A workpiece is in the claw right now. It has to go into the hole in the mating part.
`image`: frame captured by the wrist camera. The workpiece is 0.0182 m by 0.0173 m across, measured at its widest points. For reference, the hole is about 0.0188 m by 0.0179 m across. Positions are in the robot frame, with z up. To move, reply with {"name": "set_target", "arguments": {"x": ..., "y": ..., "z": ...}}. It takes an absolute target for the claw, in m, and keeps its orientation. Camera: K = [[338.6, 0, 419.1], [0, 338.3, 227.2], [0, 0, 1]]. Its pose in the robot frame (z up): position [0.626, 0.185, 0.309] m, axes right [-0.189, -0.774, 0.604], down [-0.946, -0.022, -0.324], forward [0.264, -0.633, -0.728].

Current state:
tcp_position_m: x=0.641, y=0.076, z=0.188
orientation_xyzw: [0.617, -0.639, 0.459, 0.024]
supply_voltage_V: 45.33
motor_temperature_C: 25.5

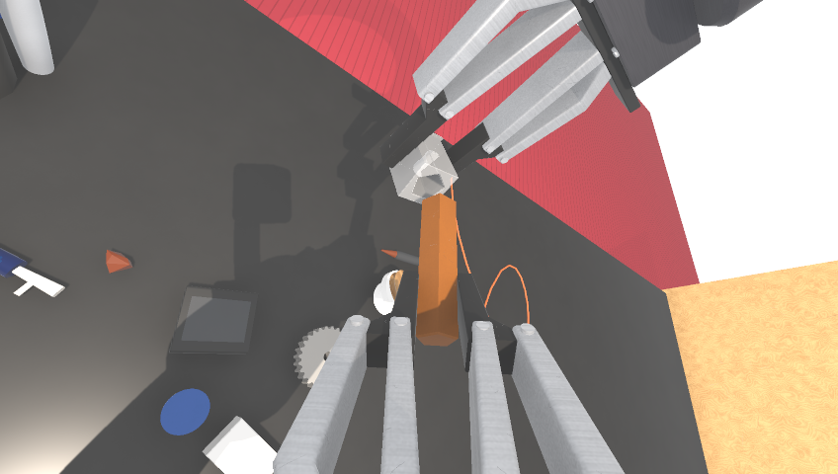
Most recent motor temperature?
25.5 C
